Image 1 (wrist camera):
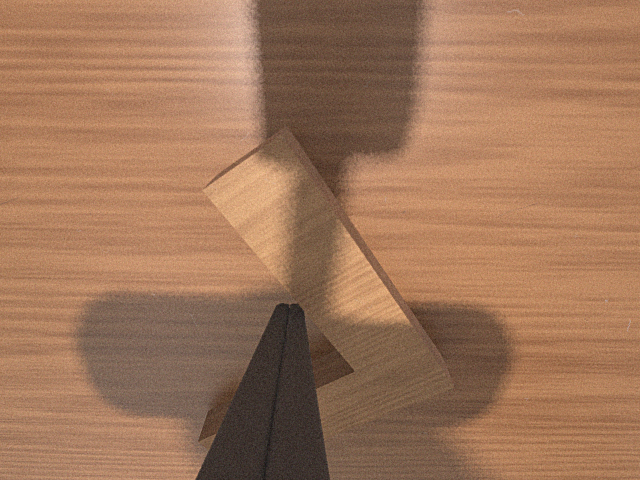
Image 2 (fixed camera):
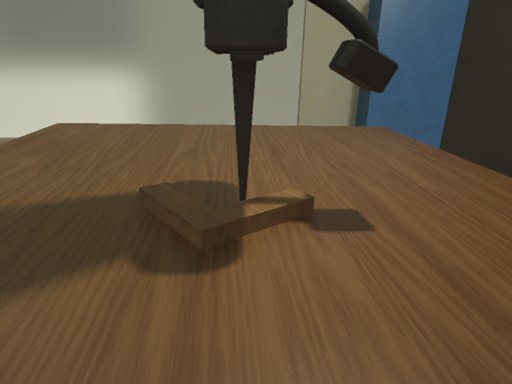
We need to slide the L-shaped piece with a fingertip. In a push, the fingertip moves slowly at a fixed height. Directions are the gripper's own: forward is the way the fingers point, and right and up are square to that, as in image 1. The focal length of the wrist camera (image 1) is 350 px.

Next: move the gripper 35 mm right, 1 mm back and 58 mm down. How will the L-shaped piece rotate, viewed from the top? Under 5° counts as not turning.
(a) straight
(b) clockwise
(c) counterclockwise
a

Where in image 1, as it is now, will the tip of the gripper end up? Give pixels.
(369, 413)

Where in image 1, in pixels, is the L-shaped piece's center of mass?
(321, 347)
